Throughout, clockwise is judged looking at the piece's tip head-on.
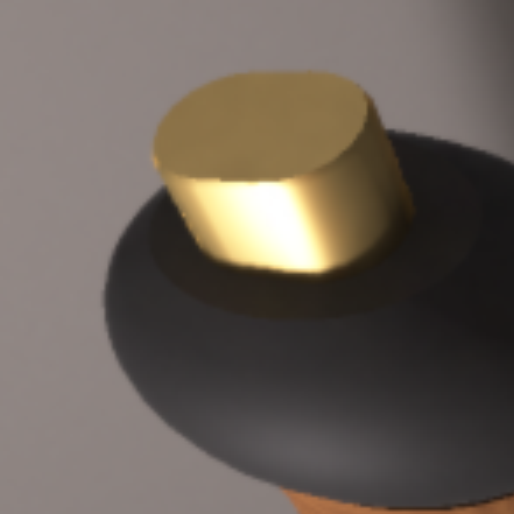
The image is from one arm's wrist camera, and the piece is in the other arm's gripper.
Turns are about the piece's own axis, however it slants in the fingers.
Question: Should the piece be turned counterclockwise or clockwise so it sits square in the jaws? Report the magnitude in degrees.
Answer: Counterclockwise, 25°

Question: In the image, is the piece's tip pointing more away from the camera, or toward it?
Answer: Toward

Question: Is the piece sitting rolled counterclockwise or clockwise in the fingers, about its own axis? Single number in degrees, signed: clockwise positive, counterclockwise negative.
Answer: 25
